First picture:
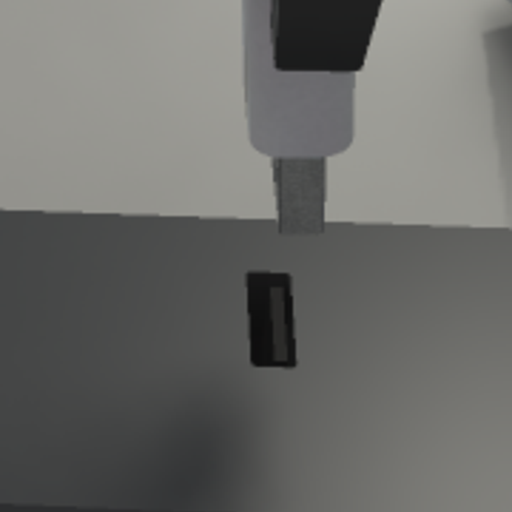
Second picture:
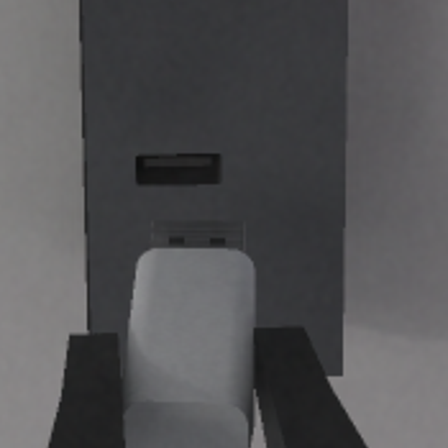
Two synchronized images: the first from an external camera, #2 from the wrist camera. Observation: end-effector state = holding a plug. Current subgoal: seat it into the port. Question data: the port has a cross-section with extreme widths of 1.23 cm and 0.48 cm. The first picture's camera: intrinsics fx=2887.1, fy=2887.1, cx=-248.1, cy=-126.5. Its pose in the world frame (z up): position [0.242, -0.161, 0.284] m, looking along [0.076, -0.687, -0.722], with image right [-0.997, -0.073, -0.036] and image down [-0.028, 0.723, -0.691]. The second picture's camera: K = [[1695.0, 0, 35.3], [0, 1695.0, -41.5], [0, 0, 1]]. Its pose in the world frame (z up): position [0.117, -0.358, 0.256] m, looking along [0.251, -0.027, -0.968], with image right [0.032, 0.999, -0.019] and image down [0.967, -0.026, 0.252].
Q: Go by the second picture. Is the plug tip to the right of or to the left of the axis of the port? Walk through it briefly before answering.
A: Tip at [198, 234], port at [178, 169]
Gap along the axis ≈ 23.9 mm
Pushed straight in, it lands at [186, 167]
Its miss has a component of 8.6 px to the right
Scale that way ≈ 6.89 px/mm
Offset = 8.6 / 6.89 = 1.2 mm
=> Right

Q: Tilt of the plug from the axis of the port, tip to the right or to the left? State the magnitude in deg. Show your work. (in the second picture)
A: Tip at [198, 234]
30 mm back along its center line: [190, 362]
If it were straight, that would be at [218, 341]
The difference has a component of 30.8 px to the left
At about 8.72 px/mm, that's 30.8 / 8.72 = 3.5 mm
Its back end leans asin(3.5 / 30) = 7° that way, so its tip points to the right
=> Right, 7°

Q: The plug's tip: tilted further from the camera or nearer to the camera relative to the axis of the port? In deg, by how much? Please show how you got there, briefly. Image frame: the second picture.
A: Tip at [198, 234]
30 mm back along its center line: [190, 362]
If it were straight, that would be at [218, 341]
The difference has a component of 17.3 px further from the camera
At about 7.92 px/mm, that's 17.3 / 7.92 = 2.2 mm
Its back end leans asin(2.2 / 30) = 4° that way, so its tip points nearer to the camera
=> Nearer, 4°
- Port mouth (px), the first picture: [271, 319]
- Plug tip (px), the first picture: [297, 192]
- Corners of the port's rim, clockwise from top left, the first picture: [245, 271], [290, 273], [297, 368], [251, 366]
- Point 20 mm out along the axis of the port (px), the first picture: [289, 206]
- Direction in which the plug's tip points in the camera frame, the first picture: [0.12, 0.76, 0.64]
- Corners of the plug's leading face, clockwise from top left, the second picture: [152, 219], [244, 220], [245, 250], [153, 249]
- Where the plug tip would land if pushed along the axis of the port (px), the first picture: [274, 328]

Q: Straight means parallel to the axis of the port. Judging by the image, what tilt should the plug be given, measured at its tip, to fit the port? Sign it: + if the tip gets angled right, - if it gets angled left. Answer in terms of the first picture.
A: -6°

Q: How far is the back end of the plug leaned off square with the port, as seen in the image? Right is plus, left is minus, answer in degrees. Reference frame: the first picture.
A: -6°
